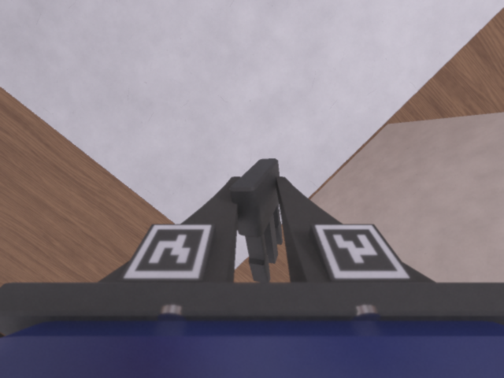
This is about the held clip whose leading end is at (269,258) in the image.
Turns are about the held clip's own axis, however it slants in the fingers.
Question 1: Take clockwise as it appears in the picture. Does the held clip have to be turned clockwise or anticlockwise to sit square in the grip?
Anticlockwise

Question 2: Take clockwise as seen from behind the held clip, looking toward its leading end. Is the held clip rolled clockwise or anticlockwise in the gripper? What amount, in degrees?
20° clockwise

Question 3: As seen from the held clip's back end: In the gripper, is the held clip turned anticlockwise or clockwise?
Clockwise
